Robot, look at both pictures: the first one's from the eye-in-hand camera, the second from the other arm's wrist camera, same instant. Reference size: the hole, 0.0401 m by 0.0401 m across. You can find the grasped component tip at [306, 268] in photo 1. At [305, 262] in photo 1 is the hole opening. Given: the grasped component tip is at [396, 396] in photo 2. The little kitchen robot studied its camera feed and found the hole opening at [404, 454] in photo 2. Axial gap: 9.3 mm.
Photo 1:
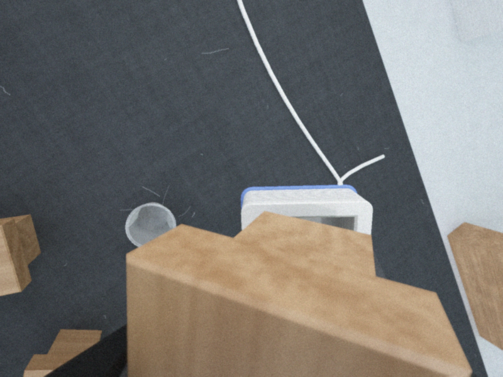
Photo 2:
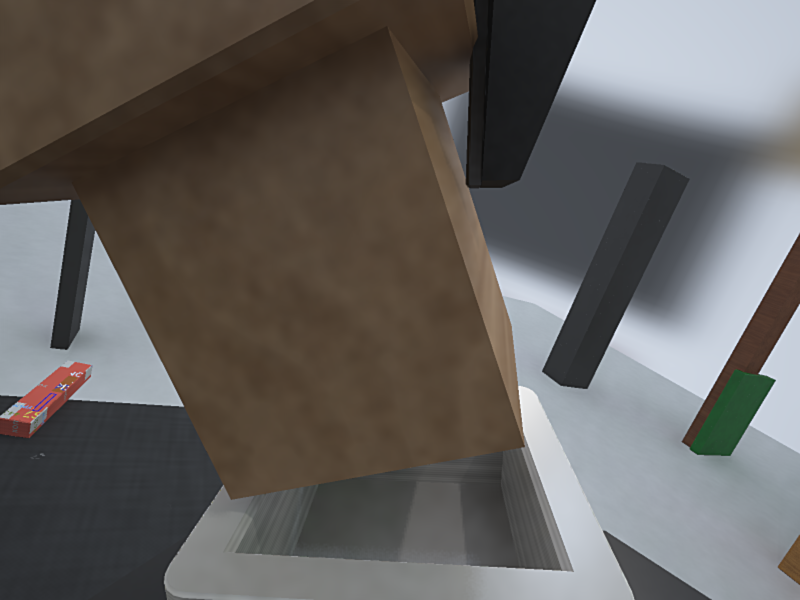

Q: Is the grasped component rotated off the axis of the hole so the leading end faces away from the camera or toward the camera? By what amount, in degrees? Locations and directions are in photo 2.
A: toward, 3°
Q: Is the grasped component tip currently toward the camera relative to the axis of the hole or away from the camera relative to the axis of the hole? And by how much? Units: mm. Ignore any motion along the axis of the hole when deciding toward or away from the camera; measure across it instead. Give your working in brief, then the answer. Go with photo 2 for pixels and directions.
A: Photo 2: leading end at [396, 396], hole at [404, 454]
Photo 1: leading end at [306, 268], hole at [305, 262]
Let g be the gap along the axis, d the offset away from photo 2's camera, and s the offset to the right in photo 2
s ≈ -1.2 mm
In photo 2 it looks 9.0 mm out along the axis: 0.82 g + 0.58 d + 0.01 s = 9.0
In photo 1 it looks 2.4 mm out along the axis: 0.5 g - 0.84 d + 0.2 s = 2.4
Solving: g = 9.3 mm, d = 2.4 mm
=> away, 2.4 mm
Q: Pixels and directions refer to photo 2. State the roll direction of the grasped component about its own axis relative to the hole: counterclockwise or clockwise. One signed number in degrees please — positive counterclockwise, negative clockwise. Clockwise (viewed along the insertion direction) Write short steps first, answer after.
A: Across its leading end, its midline runs from [294, 420] to [516, 369]
Matched to the hole, that would run from [288, 428] to [514, 361]
So it's rolled about 8° clockwise
=> -8
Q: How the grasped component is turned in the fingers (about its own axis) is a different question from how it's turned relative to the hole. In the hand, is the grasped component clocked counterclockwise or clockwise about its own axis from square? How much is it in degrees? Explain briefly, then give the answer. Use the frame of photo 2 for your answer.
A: Across its leading end, its midline runs from [294, 420] to [516, 369]
Square in the fingers, that would run from [288, 428] to [514, 362]
So it's rolled about 7° clockwise
=> clockwise, 7°
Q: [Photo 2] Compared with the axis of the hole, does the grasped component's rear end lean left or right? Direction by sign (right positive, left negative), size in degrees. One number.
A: -19
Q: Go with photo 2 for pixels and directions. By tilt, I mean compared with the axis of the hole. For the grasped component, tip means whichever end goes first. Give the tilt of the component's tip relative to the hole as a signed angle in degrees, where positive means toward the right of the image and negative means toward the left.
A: +19°
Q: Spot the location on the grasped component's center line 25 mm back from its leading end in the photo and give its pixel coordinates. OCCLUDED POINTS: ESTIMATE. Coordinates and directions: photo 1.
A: [292, 306]
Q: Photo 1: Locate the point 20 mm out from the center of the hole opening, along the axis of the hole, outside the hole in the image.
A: [315, 290]
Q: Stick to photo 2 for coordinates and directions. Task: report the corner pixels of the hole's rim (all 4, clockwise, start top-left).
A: [315, 393], [506, 399], [562, 564], [234, 546]
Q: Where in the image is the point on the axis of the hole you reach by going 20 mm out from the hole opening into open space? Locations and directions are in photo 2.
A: [403, 341]
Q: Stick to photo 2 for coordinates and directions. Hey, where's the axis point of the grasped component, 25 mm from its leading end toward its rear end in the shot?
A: [341, 254]
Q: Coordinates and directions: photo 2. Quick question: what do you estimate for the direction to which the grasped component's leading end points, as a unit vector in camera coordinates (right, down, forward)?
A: [0.34, 0.92, 0.20]
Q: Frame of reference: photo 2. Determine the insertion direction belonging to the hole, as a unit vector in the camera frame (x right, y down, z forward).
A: [0.00, 0.96, 0.27]
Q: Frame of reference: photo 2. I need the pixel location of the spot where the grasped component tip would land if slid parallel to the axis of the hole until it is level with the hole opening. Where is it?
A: [397, 445]
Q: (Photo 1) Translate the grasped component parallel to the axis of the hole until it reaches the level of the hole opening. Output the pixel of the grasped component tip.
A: [302, 257]
